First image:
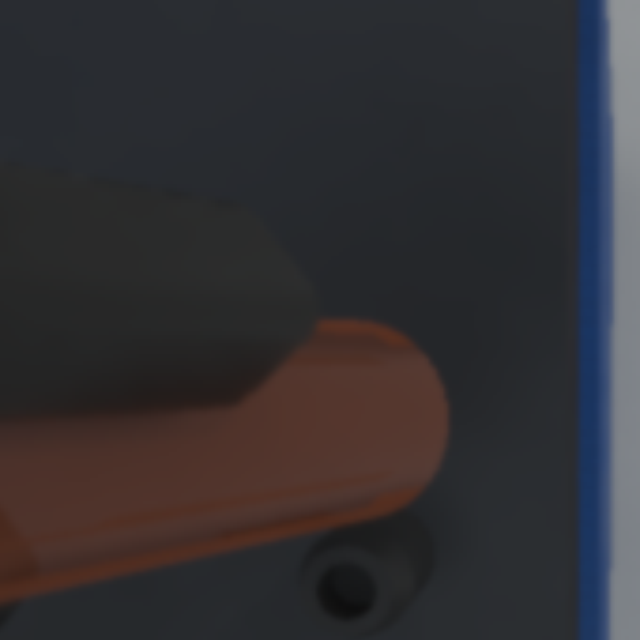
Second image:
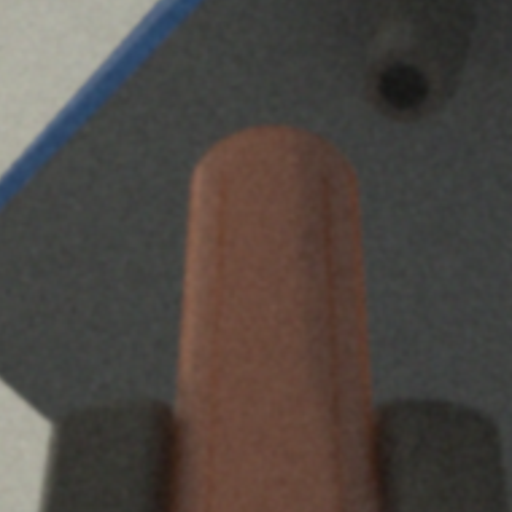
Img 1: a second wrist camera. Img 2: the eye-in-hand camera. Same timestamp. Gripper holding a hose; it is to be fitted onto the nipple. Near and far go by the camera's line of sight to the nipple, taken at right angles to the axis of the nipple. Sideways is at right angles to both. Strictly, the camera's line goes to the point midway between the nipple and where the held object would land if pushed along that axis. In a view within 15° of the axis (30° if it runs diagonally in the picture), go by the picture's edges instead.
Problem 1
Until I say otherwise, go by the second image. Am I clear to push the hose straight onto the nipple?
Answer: Not yet. Tilt the hose's tail end 15.1 deg to the left and 8.1 deg toward the viewer, pivoting on its leading end. Shift the hose 5.6 mm to the right and 10.0 mm toward the viewer. Then guide it straight on.
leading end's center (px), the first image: (357, 419)
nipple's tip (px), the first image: (346, 591)
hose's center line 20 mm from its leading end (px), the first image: (158, 437)
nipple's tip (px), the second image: (403, 86)
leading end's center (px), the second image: (274, 191)
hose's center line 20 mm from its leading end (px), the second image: (274, 383)
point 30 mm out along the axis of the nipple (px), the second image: (333, 276)
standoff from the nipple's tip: 3.8 mm
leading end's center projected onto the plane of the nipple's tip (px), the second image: (284, 170)
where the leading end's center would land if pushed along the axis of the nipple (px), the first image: (369, 415)
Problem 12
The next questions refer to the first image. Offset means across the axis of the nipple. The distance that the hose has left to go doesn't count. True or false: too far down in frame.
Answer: False
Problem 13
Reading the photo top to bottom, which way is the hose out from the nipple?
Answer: Toward the top
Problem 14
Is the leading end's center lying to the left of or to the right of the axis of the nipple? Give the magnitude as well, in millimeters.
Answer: 1.6 mm right
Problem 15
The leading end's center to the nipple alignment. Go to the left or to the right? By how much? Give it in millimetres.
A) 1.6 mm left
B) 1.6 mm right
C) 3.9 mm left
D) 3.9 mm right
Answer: A
